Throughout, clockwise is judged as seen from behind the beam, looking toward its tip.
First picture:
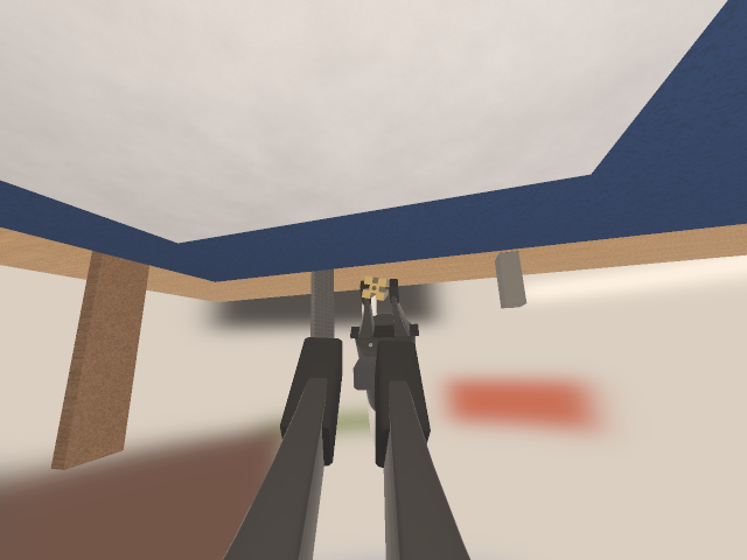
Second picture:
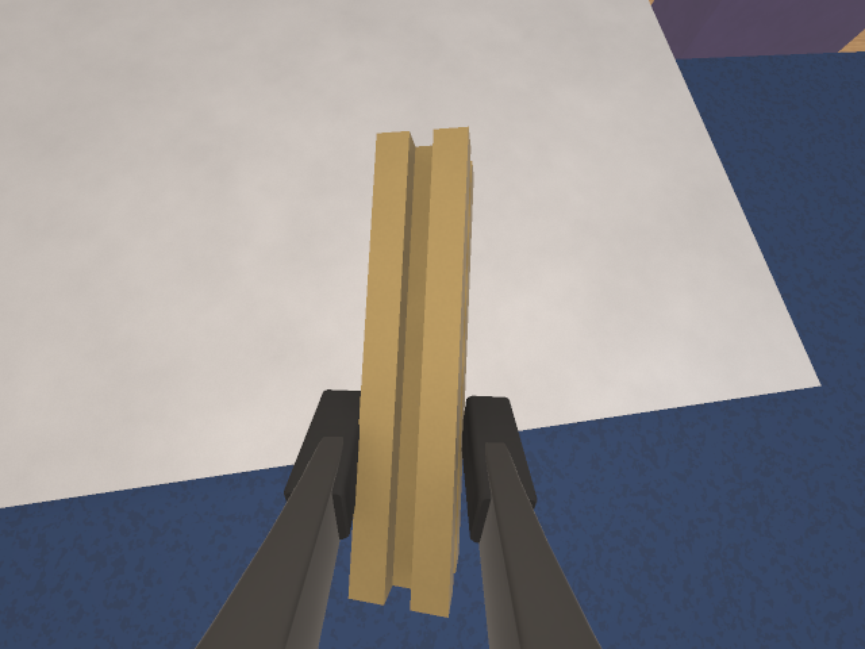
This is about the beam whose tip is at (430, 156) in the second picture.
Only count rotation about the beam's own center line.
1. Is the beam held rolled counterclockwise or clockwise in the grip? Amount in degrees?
12.3° counterclockwise

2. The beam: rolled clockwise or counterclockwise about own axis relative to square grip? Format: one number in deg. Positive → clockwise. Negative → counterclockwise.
-12.3

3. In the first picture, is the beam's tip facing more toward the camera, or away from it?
Toward
